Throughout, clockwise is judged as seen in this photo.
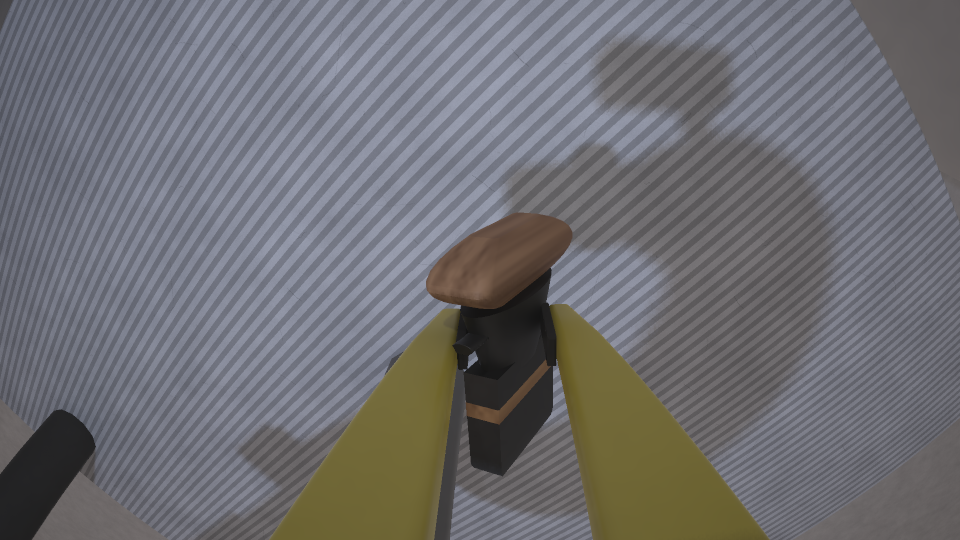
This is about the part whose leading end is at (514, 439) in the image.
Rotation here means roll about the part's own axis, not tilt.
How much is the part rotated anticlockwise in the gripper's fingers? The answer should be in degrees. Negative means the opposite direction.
-27.8
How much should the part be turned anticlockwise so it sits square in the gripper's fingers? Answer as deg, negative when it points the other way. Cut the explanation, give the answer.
27.8
